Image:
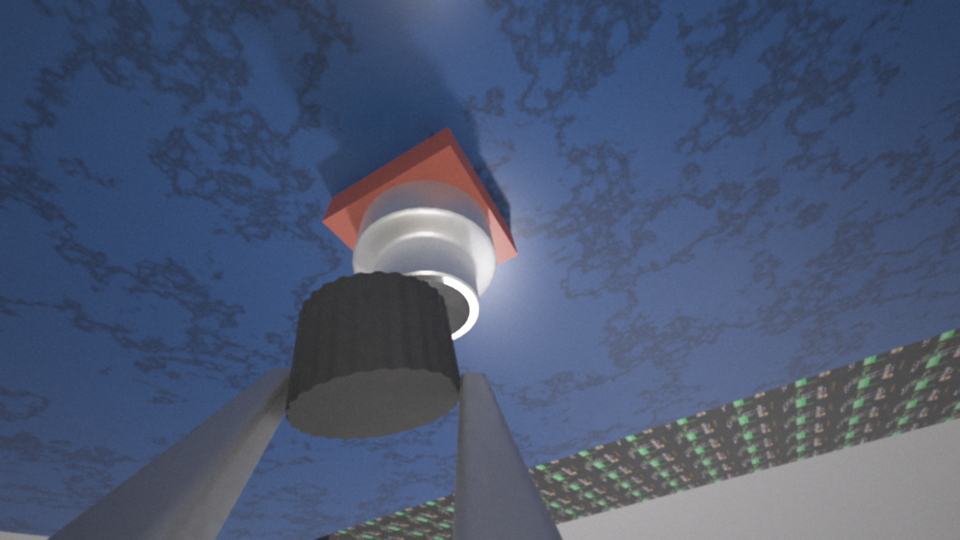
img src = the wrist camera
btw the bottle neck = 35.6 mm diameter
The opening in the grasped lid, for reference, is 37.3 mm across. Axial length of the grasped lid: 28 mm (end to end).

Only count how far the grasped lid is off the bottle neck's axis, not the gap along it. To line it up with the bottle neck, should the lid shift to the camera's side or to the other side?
the other side

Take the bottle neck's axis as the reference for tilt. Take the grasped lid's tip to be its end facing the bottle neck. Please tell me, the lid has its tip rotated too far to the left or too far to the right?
Too far to the left.

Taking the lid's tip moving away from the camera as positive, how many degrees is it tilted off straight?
-6°

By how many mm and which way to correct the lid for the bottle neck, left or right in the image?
15.0 mm right
